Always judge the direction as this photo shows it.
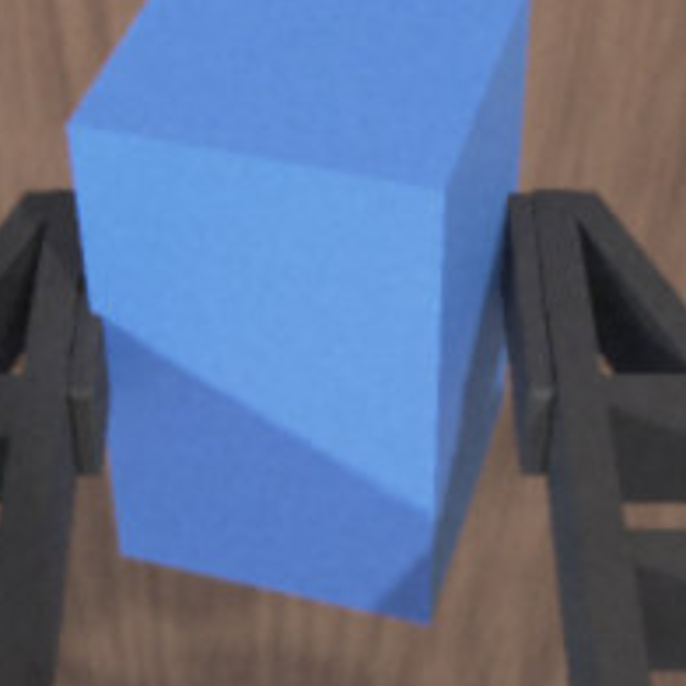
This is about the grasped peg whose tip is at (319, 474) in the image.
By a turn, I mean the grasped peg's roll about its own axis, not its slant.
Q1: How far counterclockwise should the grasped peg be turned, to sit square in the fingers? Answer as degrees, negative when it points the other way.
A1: 17
